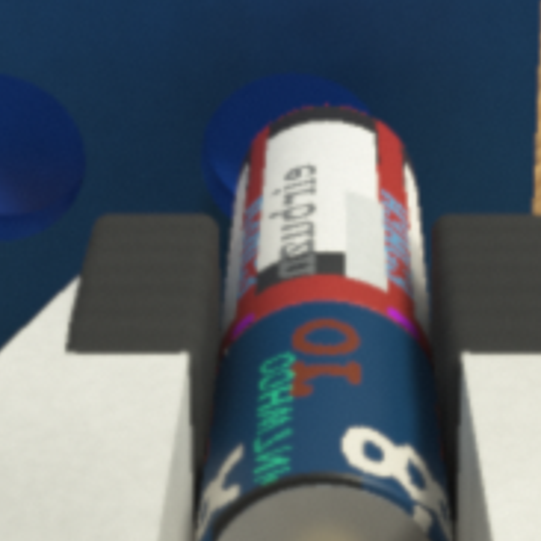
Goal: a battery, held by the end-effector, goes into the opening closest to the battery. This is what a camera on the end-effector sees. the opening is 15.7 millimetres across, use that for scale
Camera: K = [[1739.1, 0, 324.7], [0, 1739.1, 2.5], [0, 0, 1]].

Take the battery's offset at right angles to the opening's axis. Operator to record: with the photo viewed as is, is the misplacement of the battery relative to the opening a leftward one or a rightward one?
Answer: Rightward
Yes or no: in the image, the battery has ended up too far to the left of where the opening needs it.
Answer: No
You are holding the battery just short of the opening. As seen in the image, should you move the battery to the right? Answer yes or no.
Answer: No
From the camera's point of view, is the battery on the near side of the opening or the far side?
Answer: The near side.
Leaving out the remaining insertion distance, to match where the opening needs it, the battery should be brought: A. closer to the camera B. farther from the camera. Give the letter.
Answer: B
